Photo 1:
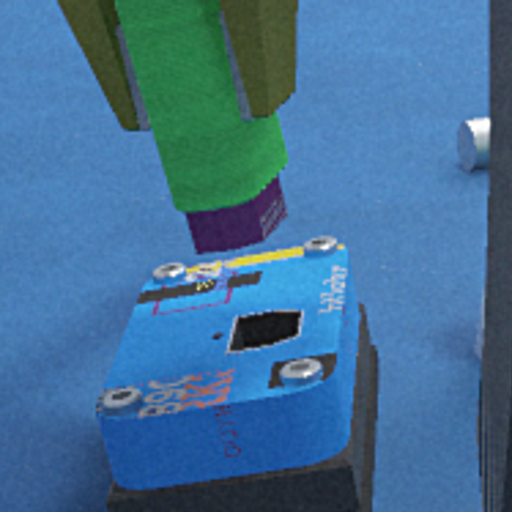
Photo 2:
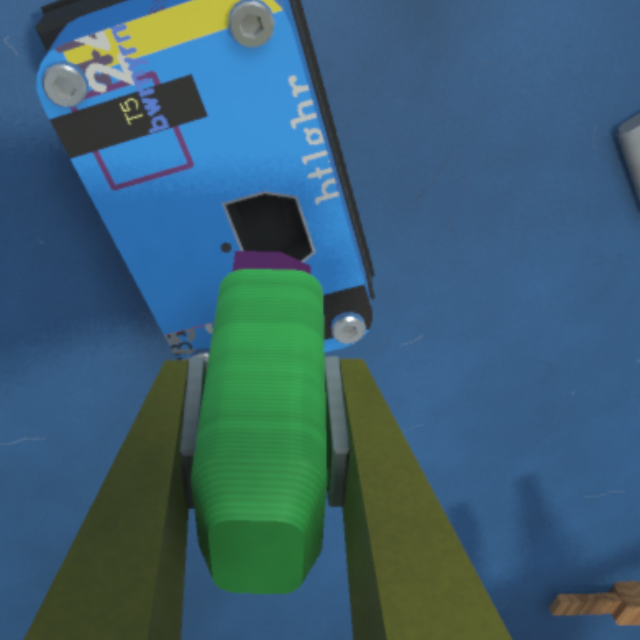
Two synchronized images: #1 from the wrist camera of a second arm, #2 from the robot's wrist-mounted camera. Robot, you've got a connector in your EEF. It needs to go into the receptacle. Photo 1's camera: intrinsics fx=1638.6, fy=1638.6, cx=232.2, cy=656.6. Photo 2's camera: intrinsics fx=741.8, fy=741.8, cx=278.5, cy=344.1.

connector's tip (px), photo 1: (245, 232)
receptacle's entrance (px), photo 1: (266, 329)
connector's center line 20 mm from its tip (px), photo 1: (214, 119)
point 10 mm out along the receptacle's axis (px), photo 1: (254, 276)
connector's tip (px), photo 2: (273, 292)
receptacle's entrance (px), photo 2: (272, 234)
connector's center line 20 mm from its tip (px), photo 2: (267, 377)
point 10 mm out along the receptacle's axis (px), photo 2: (272, 265)
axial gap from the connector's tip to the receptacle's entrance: 17.9 mm
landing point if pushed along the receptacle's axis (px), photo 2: (272, 234)
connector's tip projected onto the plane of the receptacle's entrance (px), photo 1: (266, 329)
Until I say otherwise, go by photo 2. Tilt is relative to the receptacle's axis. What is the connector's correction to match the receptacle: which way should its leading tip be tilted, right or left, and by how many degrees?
Left, 3 degrees
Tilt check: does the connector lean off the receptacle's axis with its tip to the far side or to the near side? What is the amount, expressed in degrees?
1° to the near side
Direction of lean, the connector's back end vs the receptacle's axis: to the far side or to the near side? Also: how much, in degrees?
1° to the far side
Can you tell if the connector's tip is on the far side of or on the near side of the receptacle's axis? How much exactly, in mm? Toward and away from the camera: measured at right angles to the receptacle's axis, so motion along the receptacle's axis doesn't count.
0.1 mm to the near side
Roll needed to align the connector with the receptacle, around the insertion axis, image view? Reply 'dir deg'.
ccw 17
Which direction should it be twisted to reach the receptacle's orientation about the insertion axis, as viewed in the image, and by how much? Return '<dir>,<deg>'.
counterclockwise,17
